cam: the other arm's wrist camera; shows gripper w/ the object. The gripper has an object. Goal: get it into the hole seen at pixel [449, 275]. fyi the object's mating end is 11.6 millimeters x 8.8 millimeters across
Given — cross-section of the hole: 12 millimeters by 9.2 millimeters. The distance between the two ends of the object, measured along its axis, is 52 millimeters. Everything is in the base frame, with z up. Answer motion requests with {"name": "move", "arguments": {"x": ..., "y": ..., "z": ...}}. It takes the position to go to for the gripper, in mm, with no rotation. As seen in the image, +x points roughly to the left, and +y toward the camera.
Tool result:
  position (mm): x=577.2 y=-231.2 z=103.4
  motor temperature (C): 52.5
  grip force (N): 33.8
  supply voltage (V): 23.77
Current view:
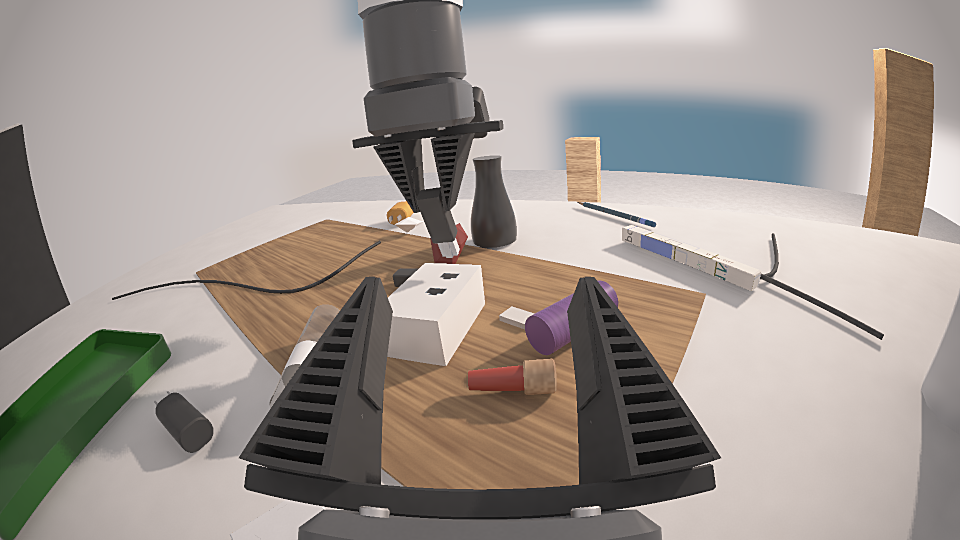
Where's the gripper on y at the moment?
-231.2

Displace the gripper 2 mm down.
{"name": "move", "arguments": {"x": 577.2, "y": -231.2, "z": 101.4}}

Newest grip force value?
33.8 N
